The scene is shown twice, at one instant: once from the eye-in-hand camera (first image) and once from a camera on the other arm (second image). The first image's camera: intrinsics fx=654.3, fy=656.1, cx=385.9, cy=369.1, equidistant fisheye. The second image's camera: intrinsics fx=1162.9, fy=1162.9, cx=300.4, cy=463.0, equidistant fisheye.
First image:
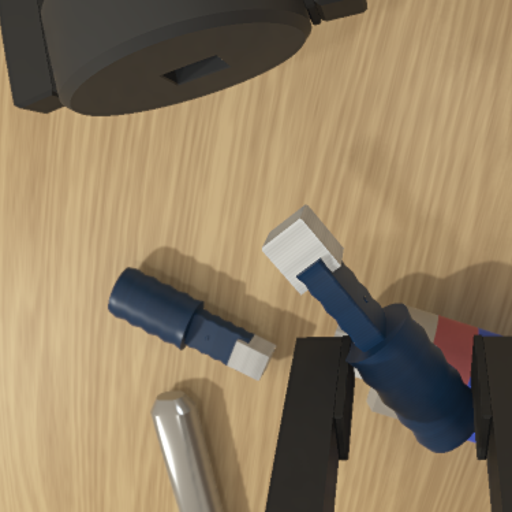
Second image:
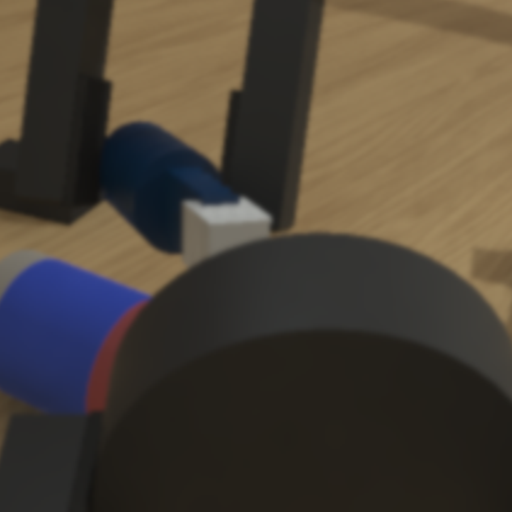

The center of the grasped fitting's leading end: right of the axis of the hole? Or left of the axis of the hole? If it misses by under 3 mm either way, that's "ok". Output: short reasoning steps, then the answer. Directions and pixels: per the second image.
Tip at (239, 251), hole at (303, 403)
Gap along the axis ≈ 28.3 mm
Pushed straight in, it lands at (234, 403)
Its miss has a component of 68.7 px left
Scale that way ≈ 9.87 px/mm
Offset = 68.7 / 9.87 = 7.0 mm
Final answer: left
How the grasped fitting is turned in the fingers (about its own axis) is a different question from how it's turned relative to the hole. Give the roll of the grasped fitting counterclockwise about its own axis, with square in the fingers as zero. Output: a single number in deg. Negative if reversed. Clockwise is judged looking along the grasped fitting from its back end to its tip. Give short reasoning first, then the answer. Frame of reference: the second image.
Across its tip, its midline runs from (238, 281) to (240, 221)
Square in the fingers, that would run from (236, 281) to (241, 221)
So it's rolled about 3° clockwise
Final answer: -3
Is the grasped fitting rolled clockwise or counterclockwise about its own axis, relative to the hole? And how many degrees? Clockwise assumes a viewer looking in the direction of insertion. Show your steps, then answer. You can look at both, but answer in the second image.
Across its tip, its midline runs from (238, 281) to (240, 221)
Matched to the hole, that would run from (241, 280) to (236, 222)
So it's rolled about 7° counterclockwise
Final answer: counterclockwise, 7 degrees
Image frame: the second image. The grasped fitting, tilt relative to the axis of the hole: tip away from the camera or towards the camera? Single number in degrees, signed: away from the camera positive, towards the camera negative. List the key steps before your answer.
Tip at (239, 251)
30 mm back along its center line: (166, 191)
If it were straight, that would be at (243, 138)
The difference has a component of 42.2 px away from the camera
At about 6.12 px/mm, that's 42.2 / 6.12 = 6.9 mm
Its back end leans asin(6.9 / 30) = 13° that way, so its tip points towards the camera
Final answer: -13
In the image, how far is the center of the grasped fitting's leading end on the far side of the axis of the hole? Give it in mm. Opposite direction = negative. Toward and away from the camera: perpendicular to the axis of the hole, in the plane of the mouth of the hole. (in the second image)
-0.1
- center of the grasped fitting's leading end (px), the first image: (284, 225)
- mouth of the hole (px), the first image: (196, 71)
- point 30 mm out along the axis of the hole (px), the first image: (245, 248)
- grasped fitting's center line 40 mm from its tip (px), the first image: (431, 399)
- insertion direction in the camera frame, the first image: [-0.26, -0.93, -0.24]
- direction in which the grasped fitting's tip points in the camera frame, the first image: [-0.60, -0.69, -0.41]
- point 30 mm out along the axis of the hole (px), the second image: (296, 244)
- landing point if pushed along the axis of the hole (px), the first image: (236, 56)
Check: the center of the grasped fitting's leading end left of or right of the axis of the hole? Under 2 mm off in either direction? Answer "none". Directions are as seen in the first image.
right
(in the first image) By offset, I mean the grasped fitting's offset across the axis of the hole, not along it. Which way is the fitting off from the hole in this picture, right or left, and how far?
Right, 6.8 mm
